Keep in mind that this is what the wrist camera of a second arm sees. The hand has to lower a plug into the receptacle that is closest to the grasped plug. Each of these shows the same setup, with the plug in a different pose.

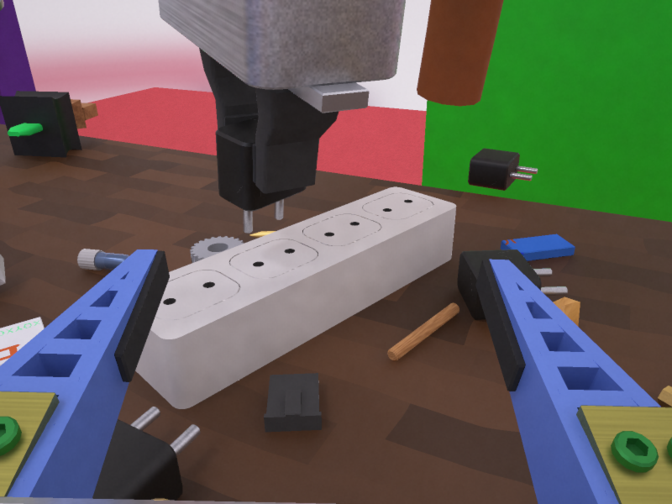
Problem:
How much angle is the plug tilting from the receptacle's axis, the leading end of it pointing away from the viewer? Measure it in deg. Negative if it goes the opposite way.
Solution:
7
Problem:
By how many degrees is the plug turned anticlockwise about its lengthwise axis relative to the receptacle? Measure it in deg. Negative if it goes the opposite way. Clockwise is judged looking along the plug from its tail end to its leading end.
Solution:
3
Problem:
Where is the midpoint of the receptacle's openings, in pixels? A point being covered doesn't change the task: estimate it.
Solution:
(274, 257)
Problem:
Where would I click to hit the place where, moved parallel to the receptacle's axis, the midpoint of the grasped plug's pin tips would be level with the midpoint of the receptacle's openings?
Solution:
(266, 254)

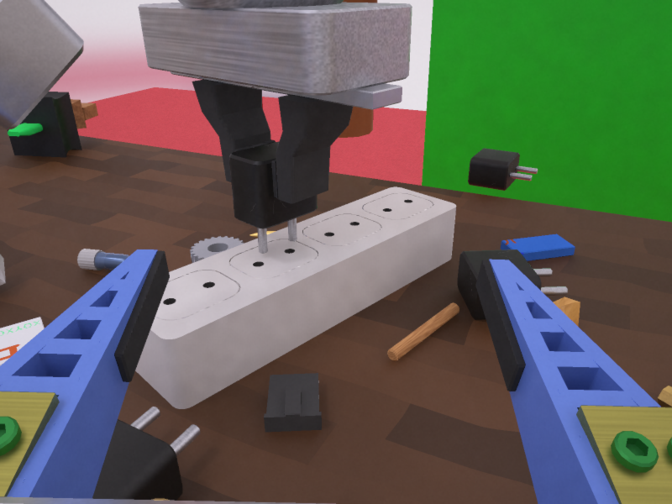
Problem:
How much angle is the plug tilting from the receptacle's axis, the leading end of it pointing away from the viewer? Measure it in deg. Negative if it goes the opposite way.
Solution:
-1
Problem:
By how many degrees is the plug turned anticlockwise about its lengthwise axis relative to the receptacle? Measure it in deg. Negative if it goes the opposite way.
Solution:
2
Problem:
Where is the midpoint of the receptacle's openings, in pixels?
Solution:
(274, 257)
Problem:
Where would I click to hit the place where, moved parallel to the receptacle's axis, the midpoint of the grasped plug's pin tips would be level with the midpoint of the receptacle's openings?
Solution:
(278, 249)

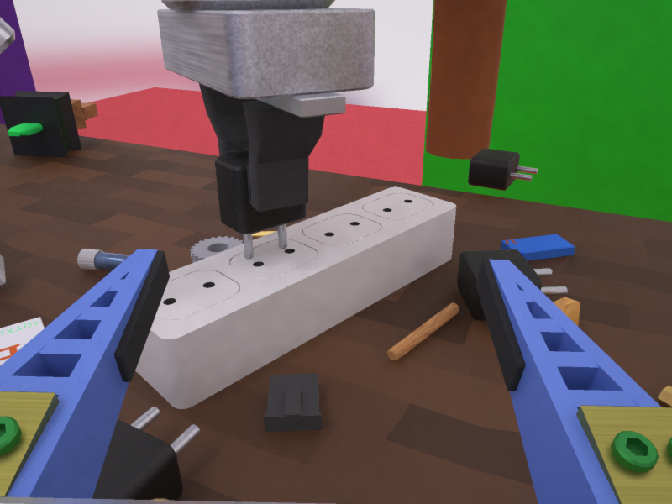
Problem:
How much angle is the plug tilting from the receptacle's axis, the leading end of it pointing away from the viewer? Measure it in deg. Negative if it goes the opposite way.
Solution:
-2
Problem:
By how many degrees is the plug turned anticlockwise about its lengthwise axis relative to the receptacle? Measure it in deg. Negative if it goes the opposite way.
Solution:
-7
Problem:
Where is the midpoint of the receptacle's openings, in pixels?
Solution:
(274, 257)
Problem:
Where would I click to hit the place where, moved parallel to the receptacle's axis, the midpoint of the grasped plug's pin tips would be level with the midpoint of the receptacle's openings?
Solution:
(266, 253)

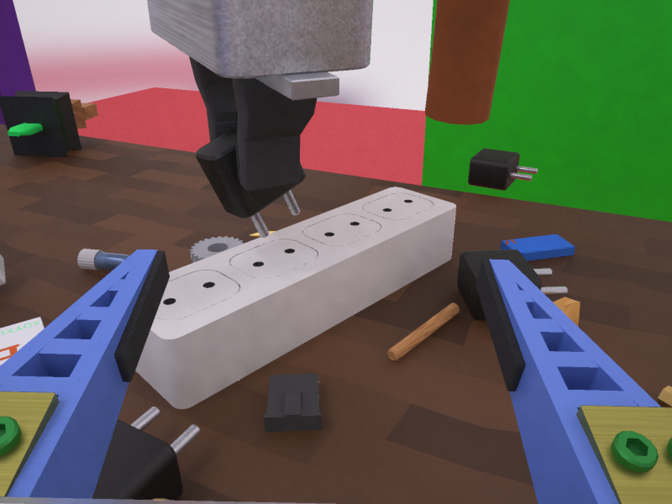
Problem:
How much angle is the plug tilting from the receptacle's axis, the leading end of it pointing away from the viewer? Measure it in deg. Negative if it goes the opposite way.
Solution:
4
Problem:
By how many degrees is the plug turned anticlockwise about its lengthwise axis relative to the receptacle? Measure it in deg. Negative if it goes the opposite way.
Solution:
-7
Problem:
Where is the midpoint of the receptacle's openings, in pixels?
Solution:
(274, 257)
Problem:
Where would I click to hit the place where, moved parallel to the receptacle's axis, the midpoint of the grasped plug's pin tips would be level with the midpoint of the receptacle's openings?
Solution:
(282, 252)

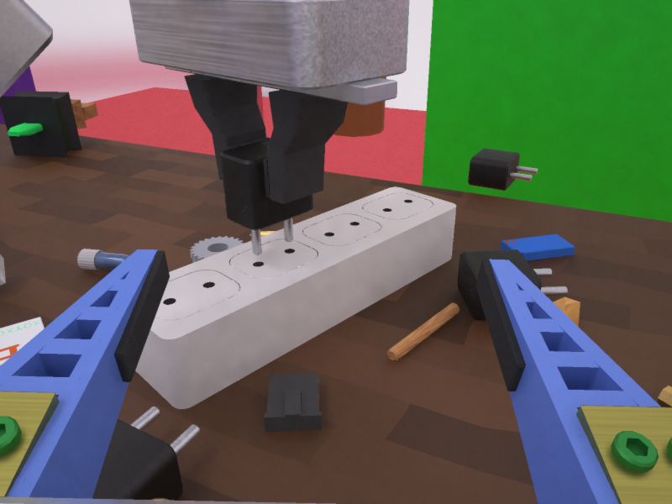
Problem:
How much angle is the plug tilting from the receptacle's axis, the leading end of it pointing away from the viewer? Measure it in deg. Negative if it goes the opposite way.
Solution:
0
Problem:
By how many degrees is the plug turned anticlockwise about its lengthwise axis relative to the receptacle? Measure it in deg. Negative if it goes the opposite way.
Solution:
0
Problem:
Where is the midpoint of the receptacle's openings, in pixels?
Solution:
(274, 257)
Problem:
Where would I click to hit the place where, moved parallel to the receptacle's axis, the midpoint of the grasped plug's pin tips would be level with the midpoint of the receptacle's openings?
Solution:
(274, 257)
